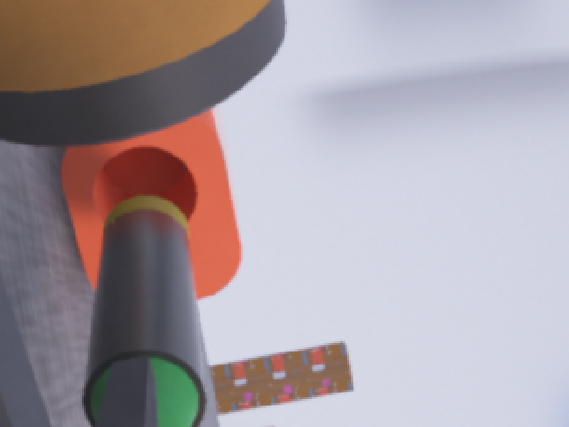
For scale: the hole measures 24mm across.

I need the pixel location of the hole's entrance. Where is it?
(145, 195)

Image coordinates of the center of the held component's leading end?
(145, 234)

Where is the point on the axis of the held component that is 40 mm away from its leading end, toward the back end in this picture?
(145, 324)

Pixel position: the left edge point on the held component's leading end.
(107, 233)

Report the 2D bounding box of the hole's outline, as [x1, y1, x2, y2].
[93, 146, 197, 242]

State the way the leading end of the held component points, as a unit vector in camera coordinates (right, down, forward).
[0.00, -0.54, 0.84]

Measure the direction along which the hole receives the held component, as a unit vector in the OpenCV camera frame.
[0.00, -0.54, 0.84]

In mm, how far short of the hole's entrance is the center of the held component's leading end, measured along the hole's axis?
17 mm

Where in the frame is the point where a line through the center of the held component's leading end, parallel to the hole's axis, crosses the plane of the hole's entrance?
(146, 205)

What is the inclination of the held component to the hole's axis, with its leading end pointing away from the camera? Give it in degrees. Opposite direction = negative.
0.1

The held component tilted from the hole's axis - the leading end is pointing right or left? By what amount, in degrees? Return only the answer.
Right, 0.1 deg

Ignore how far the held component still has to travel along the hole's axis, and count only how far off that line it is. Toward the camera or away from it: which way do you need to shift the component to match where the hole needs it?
Toward

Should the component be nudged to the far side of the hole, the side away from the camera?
No
